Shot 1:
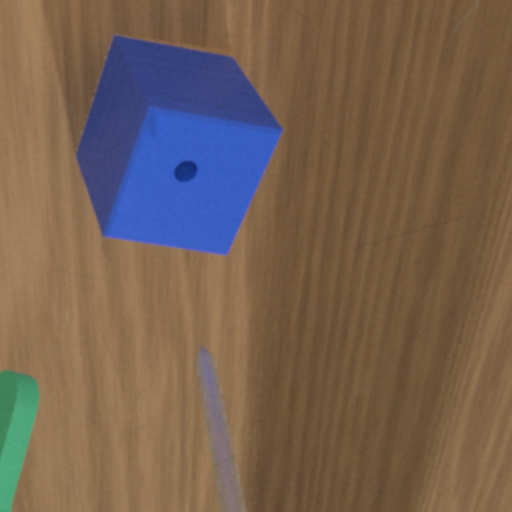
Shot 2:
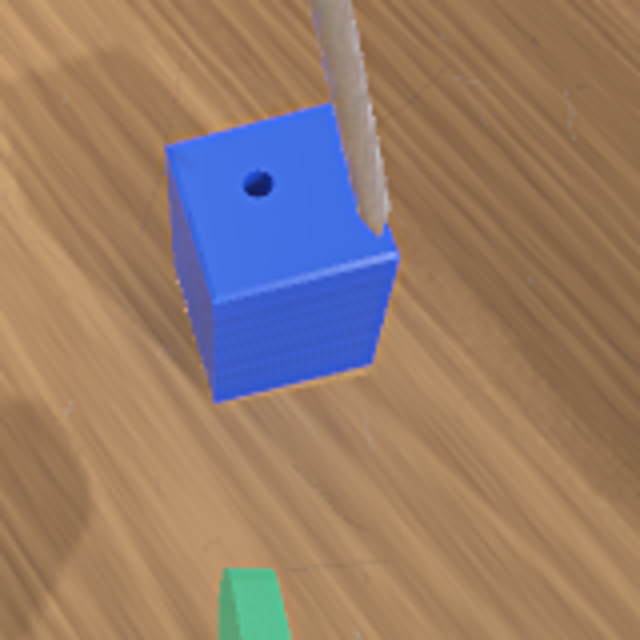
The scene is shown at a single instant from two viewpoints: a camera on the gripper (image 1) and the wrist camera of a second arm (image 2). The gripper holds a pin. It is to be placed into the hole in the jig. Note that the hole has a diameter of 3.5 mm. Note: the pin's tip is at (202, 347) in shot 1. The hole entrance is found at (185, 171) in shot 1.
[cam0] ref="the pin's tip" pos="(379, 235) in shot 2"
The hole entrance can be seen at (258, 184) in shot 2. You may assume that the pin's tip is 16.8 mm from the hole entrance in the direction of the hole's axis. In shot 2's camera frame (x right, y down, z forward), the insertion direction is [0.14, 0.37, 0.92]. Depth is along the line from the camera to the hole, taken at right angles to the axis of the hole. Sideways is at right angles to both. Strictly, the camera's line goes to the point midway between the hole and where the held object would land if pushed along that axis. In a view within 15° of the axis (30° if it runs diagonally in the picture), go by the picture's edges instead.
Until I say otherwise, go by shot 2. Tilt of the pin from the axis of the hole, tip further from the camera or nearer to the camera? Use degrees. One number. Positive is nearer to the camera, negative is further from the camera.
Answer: +1

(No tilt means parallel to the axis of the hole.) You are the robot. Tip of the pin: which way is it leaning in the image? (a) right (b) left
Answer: a

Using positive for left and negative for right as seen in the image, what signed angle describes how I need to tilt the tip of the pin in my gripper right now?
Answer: 13°

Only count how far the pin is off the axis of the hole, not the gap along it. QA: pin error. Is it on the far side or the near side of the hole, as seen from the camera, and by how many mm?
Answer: Near side, 15.5 mm

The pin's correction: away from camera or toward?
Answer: Away from the camera.
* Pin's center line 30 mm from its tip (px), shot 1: (223, 462)
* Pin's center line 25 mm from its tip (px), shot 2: (340, 53)
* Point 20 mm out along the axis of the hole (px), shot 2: (263, 67)
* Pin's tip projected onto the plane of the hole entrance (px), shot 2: (360, 318)
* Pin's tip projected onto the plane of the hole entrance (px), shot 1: (176, 284)
